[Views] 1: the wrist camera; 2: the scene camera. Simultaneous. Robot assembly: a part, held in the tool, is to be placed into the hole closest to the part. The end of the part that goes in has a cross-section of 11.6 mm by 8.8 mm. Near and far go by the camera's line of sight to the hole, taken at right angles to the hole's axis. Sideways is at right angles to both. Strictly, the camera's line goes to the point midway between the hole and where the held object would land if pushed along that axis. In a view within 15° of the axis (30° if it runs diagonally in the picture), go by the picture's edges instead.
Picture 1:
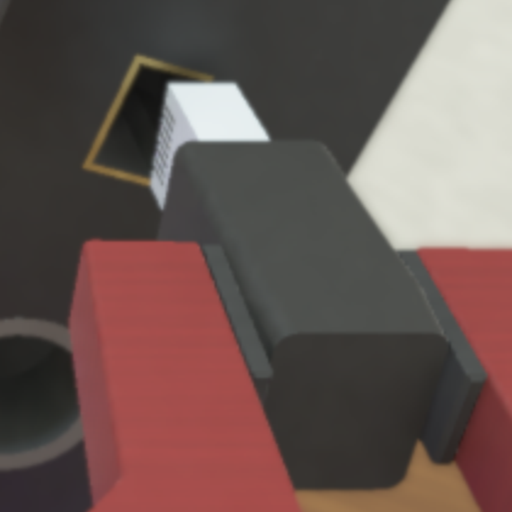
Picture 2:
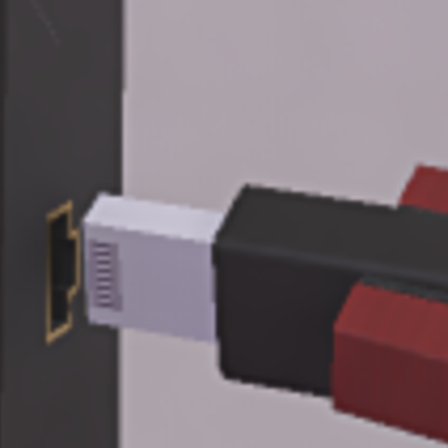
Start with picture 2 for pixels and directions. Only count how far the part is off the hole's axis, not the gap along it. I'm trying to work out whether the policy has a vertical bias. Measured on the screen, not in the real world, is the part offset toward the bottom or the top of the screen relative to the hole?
Top
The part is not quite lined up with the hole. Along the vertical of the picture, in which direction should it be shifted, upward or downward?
Downward
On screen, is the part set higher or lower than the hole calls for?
higher
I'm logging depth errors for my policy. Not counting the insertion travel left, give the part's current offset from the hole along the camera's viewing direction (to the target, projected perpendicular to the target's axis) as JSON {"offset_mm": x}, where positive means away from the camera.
{"offset_mm": 3.2}
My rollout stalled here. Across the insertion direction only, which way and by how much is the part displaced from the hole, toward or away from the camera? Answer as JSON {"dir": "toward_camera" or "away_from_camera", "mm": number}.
{"dir": "away_from_camera", "mm": 3.2}
